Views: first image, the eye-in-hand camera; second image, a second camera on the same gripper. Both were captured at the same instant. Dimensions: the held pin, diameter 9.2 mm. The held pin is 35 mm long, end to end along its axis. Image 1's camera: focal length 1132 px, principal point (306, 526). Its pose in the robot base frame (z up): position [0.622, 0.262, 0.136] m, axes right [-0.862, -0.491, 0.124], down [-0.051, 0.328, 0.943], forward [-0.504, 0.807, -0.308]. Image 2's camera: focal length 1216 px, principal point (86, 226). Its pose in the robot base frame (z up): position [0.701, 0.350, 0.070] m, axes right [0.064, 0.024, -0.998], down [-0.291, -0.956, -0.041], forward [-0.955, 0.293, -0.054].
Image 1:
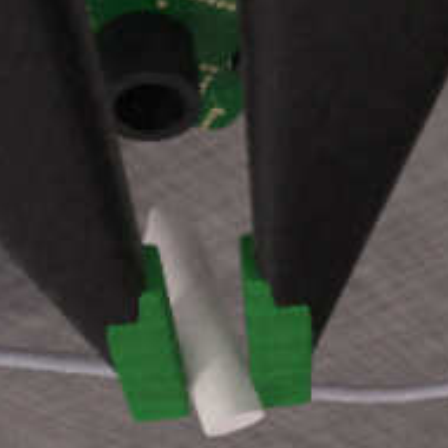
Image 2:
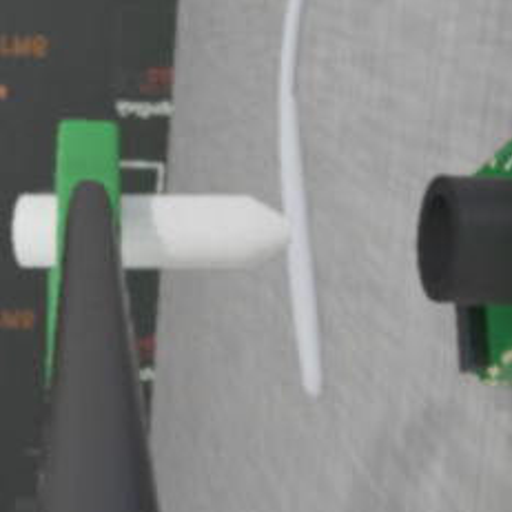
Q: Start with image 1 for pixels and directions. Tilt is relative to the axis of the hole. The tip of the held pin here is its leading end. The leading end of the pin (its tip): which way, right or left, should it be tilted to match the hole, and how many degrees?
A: Right, 13°

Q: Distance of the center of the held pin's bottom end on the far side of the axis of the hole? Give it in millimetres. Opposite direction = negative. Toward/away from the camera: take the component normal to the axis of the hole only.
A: 0

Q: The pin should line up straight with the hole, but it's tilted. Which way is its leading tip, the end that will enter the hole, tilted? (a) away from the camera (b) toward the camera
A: b

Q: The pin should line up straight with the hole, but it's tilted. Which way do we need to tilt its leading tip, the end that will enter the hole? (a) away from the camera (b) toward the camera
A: a
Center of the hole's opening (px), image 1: (150, 108)
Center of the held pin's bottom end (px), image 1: (159, 210)
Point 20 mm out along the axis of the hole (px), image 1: (161, 219)
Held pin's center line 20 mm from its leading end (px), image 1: (202, 332)
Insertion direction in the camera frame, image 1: [-0.12, -0.94, 0.31]
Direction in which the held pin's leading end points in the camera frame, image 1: [-0.34, -0.93, 0.11]
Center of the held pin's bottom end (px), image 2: (291, 232)
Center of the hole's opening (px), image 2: (437, 238)
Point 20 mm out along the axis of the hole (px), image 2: (279, 232)
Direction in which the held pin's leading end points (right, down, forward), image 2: [0.97, 0.01, -0.23]
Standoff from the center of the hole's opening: 19 mm
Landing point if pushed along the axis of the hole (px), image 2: (437, 238)
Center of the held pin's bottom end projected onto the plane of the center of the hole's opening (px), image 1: (149, 107)

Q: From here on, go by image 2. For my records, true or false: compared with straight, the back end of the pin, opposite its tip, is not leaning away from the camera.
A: False

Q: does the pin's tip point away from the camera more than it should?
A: no
